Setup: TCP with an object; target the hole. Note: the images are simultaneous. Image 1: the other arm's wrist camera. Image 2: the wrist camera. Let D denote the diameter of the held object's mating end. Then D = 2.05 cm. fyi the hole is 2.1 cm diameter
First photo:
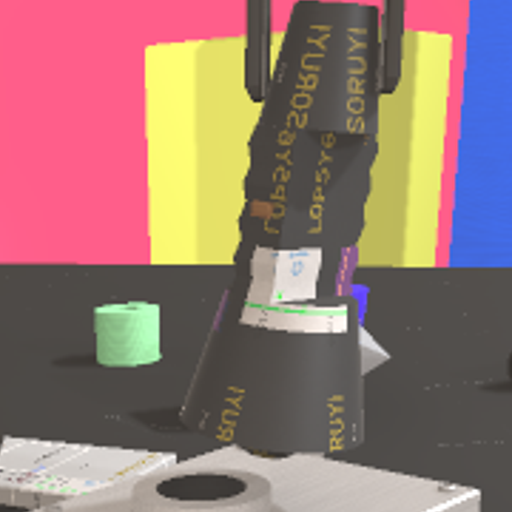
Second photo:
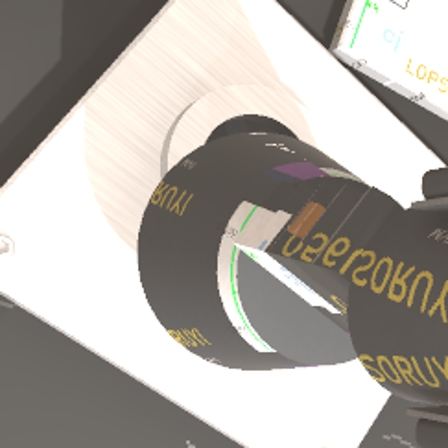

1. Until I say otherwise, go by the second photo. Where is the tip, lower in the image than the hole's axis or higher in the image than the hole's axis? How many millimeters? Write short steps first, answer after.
Tip at [253, 250], hole at [258, 171]
Gap along the axis ≈ 9.5 mm
Pushed straight in, it lands at [235, 252]
Its miss has a component of 74.2 px toward the bottom of the picture
Scale that way ≈ 5.55 px/mm
Offset = 74.2 / 5.55 = 13.4 mm
Answer: lower, 13.4 mm
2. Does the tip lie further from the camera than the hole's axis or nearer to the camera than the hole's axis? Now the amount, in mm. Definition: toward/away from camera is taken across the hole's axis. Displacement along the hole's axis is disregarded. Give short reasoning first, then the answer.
The second photo: tip at [253, 250], hole at [258, 171]
The first photo: tip at [267, 451], hole at [201, 487]
Let g be the gap along the axis, d the offset away from the second photo's camera, and s the offset downward in the second photo
s ≈ 13.4 mm
In the second photo it looks -5.7 mm out along the axis: 0.36 g + 0.93 d - 0.1 s = -5.7
In the first photo it looks 7.3 mm out along the axis: 0.96 g + 0.29 d + 0.05 s = 7.3
Solving: g = 9.4 mm, d = -8.3 mm
Answer: nearer, 8.3 mm
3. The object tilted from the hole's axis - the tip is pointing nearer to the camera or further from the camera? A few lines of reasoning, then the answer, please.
Tip at [253, 250]
50 mm back along its center line: [384, 286]
If it were straight, that would be at [389, 233]
The difference has a component of 16.7 px nearer to the camera
At about 7.08 px/mm, that's 16.7 / 7.08 = 2.4 mm
Its tail end leans asin(2.4 / 50) = 3° that way, so its tip points further from the camera
Answer: further
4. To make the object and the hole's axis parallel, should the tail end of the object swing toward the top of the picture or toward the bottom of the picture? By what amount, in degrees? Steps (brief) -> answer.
Tip at [253, 250]
50 mm back along its center line: [384, 286]
If it were straight, that would be at [389, 233]
The difference has a component of 49.8 px toward the bottom of the picture
At about 7.89 px/mm, that's 49.8 / 7.89 = 6.3 mm
Its tail end leans asin(6.3 / 50) = 7° that way, so its tip points toward the top of the picture
Answer: up, 7 degrees
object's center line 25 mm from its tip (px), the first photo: [285, 336]
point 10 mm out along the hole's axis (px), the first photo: [200, 444]
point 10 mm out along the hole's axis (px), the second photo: [278, 164]
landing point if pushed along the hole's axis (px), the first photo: [266, 493]
